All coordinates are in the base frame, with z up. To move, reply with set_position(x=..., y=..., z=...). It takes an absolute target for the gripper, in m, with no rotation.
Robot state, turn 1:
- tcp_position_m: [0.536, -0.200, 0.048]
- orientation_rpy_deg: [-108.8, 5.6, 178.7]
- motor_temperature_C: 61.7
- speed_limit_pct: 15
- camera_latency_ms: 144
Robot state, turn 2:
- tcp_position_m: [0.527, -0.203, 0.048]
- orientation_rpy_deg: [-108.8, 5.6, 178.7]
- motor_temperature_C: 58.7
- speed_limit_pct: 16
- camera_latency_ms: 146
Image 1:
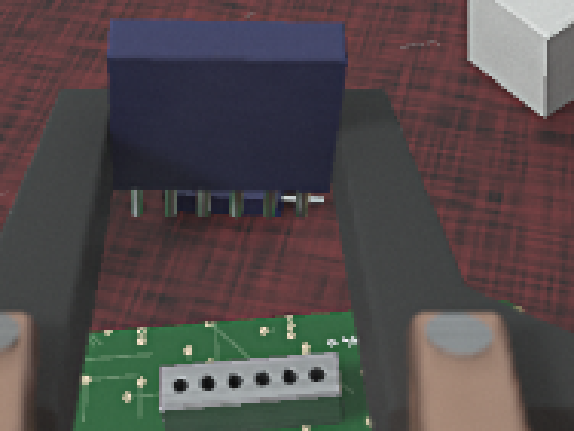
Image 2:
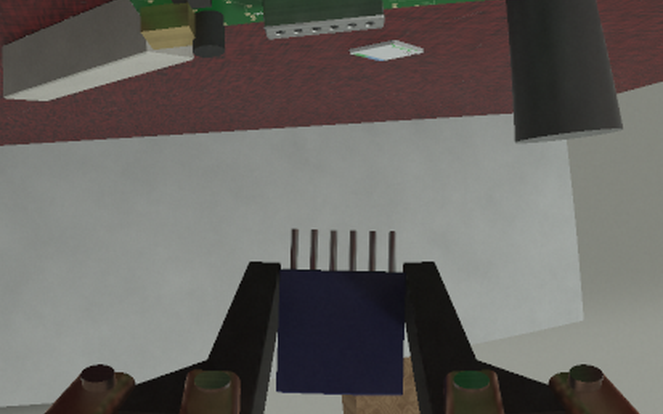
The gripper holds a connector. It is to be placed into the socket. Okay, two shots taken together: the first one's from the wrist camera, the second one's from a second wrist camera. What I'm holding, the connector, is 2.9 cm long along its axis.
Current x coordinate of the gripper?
0.527
